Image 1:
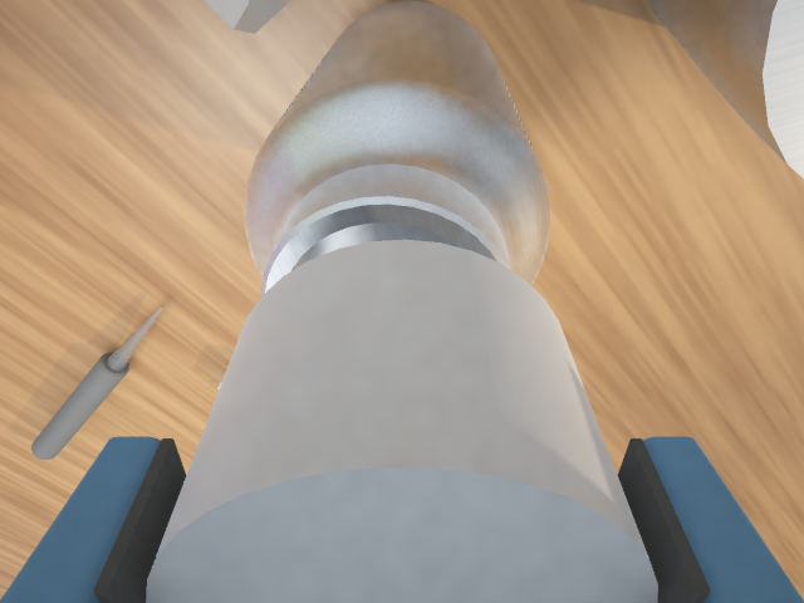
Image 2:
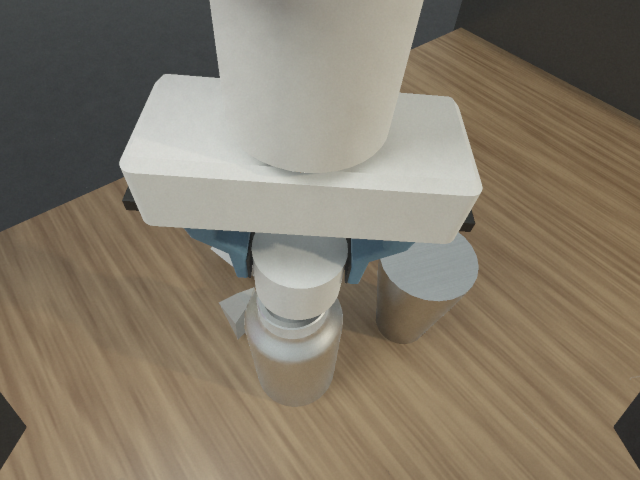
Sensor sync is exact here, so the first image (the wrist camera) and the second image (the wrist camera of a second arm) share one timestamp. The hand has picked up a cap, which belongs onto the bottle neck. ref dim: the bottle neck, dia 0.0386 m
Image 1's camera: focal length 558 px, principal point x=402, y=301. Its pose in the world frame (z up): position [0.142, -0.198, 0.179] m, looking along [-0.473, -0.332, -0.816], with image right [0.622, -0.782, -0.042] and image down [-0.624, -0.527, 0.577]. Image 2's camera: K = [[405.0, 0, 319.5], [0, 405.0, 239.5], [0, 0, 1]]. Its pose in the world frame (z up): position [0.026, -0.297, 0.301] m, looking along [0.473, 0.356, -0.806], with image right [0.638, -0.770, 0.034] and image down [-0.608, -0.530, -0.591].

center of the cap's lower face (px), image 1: x=402, y=382
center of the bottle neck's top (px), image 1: x=387, y=316
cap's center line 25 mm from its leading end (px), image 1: x=402, y=570
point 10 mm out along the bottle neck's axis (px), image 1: x=383, y=360
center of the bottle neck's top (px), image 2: x=293, y=295
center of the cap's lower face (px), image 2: x=298, y=281
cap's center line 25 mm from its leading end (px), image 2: x=299, y=252
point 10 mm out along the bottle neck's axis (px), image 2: x=292, y=285
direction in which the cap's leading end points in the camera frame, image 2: [-0.08, 0.59, 0.80]
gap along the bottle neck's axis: 14.4 mm
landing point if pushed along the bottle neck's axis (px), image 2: x=298, y=295
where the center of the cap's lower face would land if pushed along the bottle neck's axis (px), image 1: x=406, y=315
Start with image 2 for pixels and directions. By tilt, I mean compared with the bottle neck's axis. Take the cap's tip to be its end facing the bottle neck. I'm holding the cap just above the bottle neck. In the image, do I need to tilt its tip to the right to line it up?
Yes
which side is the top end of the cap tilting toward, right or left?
right
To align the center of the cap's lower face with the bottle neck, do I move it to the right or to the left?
left
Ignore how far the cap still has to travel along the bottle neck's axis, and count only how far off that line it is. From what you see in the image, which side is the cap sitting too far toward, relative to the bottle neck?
The right
